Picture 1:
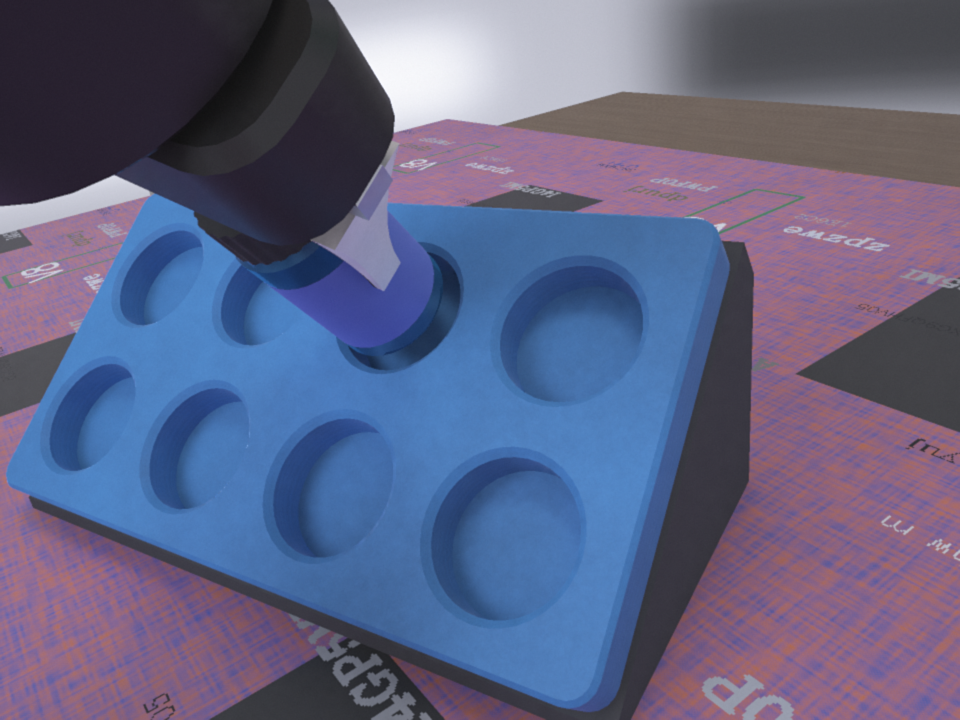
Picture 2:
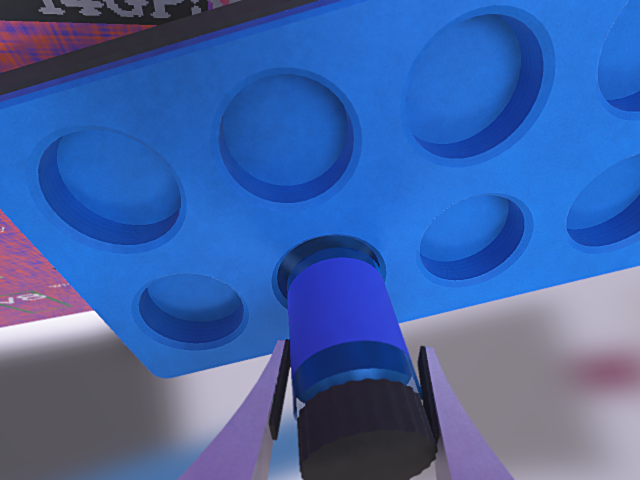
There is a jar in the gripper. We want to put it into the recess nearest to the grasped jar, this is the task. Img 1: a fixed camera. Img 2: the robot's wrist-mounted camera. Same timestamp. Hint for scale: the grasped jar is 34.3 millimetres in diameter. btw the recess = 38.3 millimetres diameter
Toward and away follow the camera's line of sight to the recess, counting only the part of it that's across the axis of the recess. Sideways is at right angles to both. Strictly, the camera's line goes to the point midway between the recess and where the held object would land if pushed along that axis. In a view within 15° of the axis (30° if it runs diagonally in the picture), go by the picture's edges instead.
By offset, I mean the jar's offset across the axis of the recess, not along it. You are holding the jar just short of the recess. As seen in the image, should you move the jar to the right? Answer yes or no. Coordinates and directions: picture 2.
No
